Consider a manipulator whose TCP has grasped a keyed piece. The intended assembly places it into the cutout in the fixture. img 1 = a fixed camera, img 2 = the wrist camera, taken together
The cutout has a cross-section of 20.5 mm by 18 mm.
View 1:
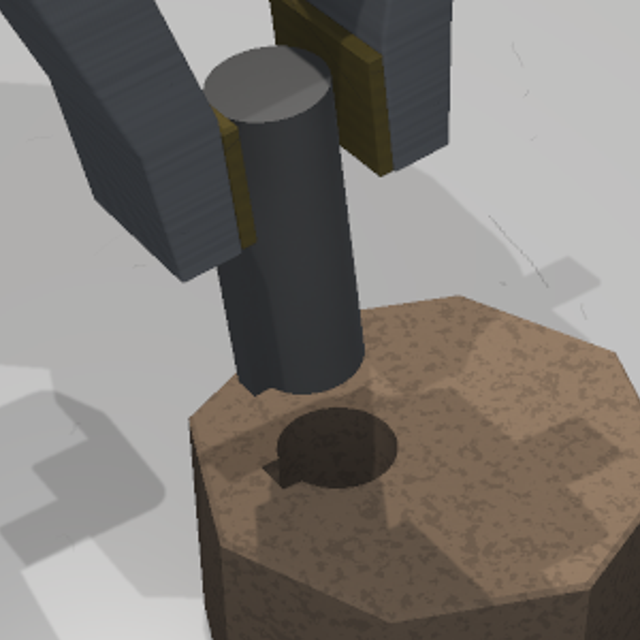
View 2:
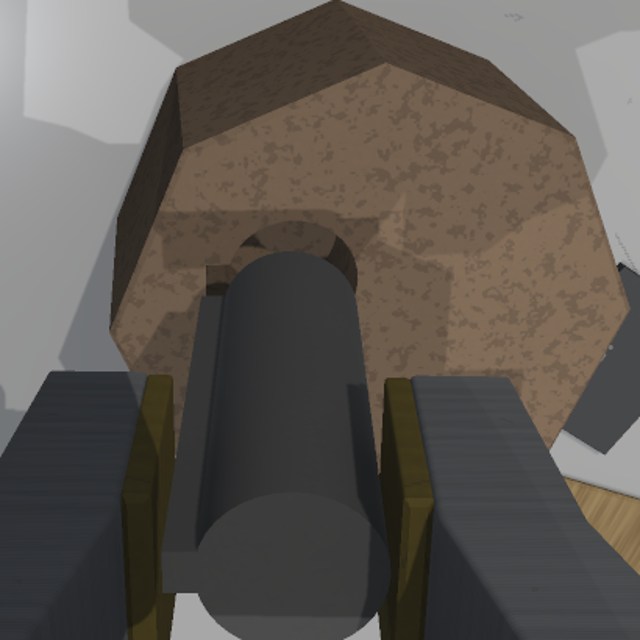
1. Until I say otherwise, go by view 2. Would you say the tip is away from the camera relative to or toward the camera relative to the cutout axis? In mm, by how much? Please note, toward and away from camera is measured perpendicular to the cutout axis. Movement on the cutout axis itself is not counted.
4 mm toward
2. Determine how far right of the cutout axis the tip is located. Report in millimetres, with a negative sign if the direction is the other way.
-1
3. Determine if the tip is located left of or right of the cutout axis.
left
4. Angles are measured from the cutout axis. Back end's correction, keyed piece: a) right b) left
a
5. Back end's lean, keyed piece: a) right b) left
b
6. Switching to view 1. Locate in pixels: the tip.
(308,354)
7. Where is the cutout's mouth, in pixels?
(337,447)
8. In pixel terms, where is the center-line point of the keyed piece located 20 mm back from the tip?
(291,246)
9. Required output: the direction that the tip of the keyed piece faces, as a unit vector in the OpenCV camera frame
[0.11, 0.67, 0.73]
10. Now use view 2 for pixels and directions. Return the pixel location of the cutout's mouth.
(292,282)
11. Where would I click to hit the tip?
(290,312)
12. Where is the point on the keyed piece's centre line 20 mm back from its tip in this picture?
(290,401)
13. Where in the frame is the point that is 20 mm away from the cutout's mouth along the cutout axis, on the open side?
(311,355)
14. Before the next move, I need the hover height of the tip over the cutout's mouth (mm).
16
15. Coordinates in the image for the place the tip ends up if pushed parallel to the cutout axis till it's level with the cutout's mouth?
(276,257)
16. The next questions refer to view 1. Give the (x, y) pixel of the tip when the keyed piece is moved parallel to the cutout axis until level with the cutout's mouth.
(310,439)
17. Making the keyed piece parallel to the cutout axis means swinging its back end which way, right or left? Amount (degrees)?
5.2° right
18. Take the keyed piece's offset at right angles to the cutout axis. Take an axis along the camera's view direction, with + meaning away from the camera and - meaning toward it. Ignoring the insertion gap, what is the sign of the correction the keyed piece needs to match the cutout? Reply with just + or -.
-
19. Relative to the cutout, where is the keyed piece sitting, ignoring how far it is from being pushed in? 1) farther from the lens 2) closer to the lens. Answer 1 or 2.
1
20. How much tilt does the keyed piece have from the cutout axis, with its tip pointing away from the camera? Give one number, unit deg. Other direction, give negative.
3.8
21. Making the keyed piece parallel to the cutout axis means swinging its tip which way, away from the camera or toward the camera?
toward
